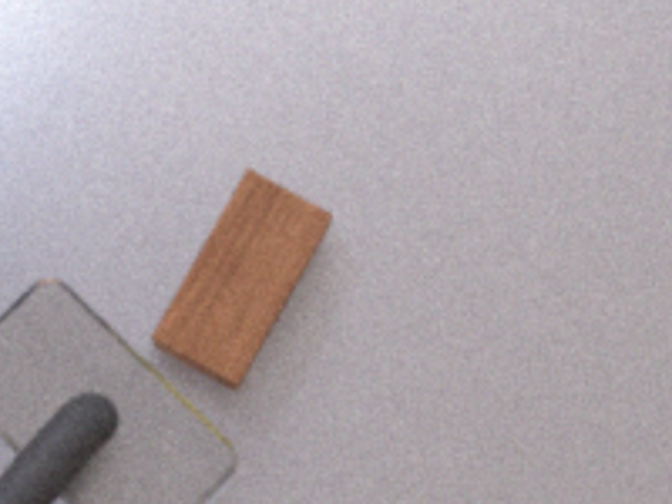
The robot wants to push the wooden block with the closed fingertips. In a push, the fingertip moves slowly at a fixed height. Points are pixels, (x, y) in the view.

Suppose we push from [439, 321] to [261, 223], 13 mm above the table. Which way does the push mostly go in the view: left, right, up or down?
left

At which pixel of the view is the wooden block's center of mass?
[242, 280]

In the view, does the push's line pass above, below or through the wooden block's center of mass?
Above it

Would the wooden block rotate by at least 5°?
Yes.
